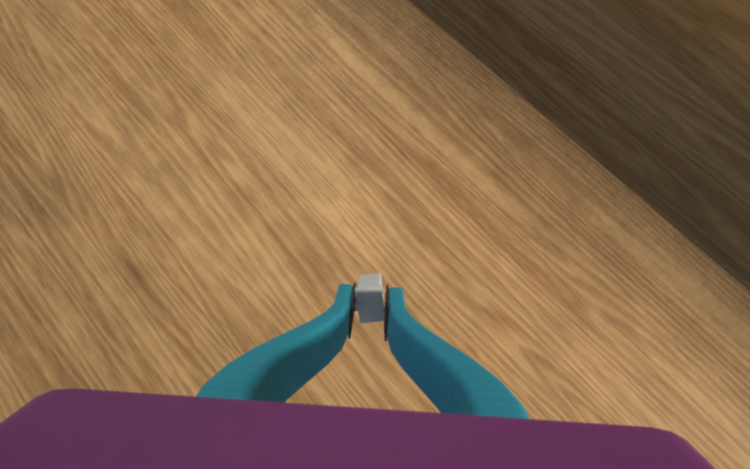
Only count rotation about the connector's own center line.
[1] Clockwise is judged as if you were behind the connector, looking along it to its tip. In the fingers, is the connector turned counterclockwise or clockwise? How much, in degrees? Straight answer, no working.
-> counterclockwise, 12°
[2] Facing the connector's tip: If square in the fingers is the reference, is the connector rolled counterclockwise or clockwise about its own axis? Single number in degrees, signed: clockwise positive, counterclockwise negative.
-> 12
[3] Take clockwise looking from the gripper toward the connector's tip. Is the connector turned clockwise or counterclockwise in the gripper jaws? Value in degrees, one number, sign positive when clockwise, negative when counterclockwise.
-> -12
